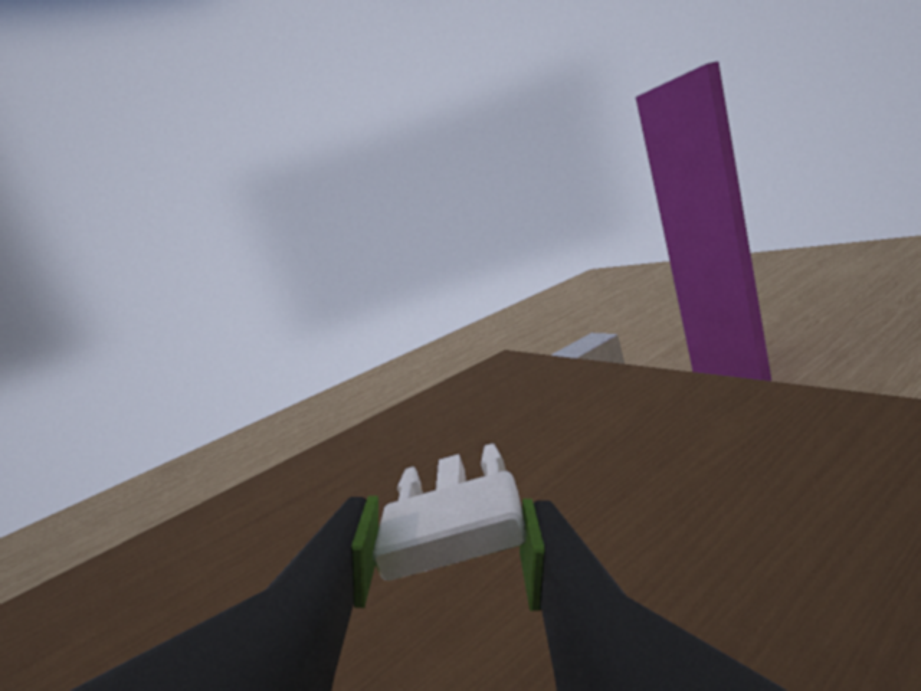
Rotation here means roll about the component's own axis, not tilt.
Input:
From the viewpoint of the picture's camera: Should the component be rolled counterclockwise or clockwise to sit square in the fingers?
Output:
clockwise

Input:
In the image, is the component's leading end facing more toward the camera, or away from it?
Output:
away

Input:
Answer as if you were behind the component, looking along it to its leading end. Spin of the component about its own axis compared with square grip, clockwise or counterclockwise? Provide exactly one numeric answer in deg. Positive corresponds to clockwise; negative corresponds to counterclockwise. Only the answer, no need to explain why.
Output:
-18.9
